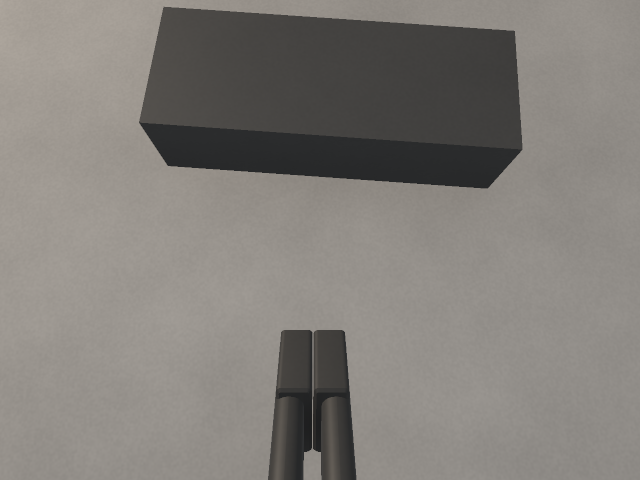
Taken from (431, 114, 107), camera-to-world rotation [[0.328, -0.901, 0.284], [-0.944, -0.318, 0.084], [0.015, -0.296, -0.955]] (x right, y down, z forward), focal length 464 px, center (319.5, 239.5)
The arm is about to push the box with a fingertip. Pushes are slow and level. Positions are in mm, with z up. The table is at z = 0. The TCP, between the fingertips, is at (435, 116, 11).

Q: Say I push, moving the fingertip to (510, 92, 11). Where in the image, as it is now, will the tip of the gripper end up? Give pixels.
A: (509, 93)

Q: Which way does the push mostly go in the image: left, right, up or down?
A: up

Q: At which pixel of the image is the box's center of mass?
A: (332, 101)

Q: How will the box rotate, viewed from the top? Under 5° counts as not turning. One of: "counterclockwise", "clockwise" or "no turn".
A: counterclockwise
